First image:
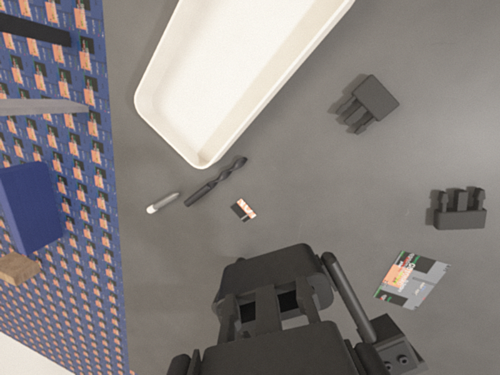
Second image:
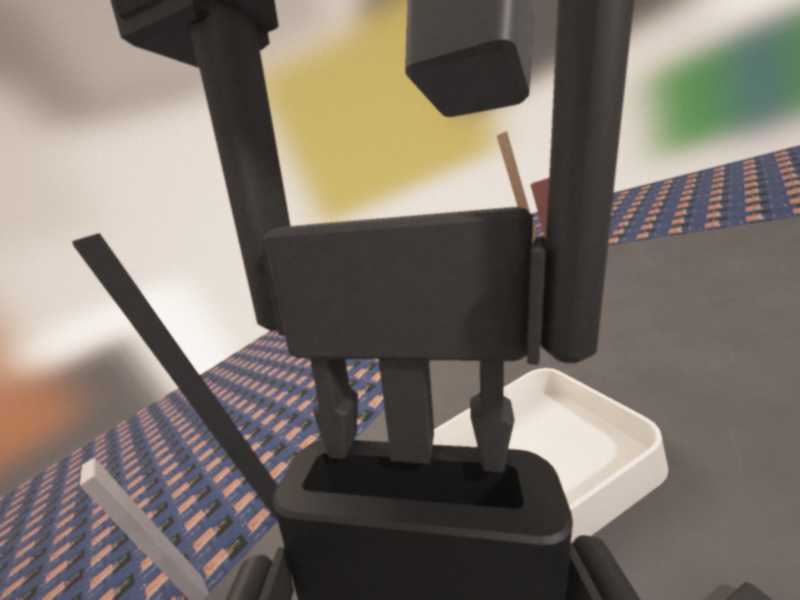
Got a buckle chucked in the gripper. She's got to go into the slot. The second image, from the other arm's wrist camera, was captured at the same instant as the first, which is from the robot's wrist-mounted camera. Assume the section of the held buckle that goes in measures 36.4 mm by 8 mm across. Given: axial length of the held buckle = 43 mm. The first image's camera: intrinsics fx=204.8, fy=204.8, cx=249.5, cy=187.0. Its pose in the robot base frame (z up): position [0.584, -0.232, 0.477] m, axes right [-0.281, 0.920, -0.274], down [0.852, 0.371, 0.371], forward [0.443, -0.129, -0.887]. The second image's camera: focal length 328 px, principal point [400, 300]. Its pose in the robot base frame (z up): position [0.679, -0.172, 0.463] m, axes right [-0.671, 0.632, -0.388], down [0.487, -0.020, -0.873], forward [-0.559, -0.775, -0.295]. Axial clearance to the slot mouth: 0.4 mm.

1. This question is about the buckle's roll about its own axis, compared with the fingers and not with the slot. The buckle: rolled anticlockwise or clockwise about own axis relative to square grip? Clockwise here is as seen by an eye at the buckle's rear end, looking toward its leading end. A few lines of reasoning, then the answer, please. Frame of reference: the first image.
Across its leading end, its midline runs from [228, 302] to [306, 283]
Square in the fingers, that would run from [226, 296] to [308, 290]
So it's rolled about 11° anticlockwise
Answer: anticlockwise

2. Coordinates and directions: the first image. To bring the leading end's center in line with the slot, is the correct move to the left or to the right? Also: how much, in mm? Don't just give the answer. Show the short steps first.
Leading end at [267, 293], slot at [271, 306]
Gap along the axis ≈ 0.4 mm
Pushed straight in, it lands at [266, 292]
Its miss has a component of 3.3 px to the left
Scale that way ≈ 2.45 px/mm
Offset = 3.3 / 2.45 = 1.3 mm
Answer: 1.3 mm right

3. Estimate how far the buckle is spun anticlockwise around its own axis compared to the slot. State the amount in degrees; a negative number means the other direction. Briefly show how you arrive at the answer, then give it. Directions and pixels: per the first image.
Across its leading end, its midline runs from [228, 302] to [306, 283]
Matched to the slot, that would run from [228, 304] to [306, 282]
So it's rolled about 2° clockwise
Answer: -2

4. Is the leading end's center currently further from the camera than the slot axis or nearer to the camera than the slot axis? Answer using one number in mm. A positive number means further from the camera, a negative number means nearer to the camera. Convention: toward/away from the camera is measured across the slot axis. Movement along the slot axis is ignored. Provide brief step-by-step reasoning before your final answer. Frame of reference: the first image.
The first image: leading end at [267, 293], slot at [271, 306]
The second image: leading end at [413, 448], slot at [408, 477]
Let g be the gap along the axis, d the offset away from the first image's camera, and s the offset to the right in the first image
s ≈ -1.3 mm
In the first image it looks -4.5 mm out along the axis: 0.68 g + 0.73 d + 0.01 s = -4.5
In the second image it looks 4.8 mm out along the axis: 0.7 g - 0.65 d - 0.3 s = 4.8
Solving: g = 0.3 mm, d = -6.4 mm
Answer: -6.4
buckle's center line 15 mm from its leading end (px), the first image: [269, 326]
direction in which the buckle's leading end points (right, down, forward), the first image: [0.02, -0.22, 0.98]
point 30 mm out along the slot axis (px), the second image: [394, 317]
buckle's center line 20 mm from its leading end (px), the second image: [404, 355]
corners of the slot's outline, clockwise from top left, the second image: [319, 452], [516, 464], [525, 510], [298, 490]
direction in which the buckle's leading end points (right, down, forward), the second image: [0.09, 0.95, 0.29]
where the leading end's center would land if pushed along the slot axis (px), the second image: [414, 450]

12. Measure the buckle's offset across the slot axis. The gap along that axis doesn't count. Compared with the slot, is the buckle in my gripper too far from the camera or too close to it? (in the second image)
It's too far from the camera.
